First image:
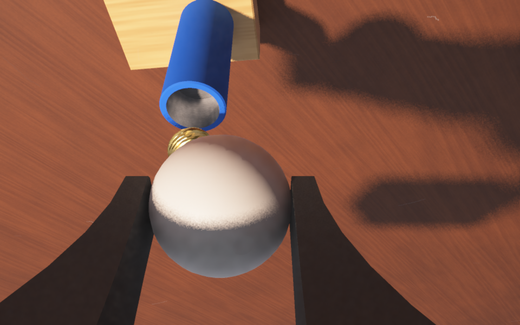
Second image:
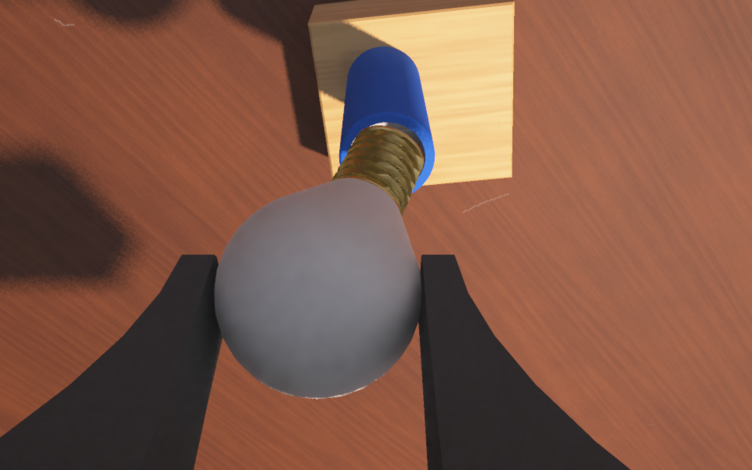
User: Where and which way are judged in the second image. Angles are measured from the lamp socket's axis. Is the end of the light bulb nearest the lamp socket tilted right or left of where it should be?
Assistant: right
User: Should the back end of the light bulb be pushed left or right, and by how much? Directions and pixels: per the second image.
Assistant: Right, 21.9°
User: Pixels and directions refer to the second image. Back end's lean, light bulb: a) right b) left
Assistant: b
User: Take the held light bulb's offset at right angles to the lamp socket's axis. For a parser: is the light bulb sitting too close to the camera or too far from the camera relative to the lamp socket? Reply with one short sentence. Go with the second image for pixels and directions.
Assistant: It is too close to the camera.
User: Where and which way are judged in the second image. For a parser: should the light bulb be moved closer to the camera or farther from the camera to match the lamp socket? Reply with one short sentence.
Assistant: It should be moved farther from the camera.
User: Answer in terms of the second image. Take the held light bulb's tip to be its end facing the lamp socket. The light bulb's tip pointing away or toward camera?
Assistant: toward
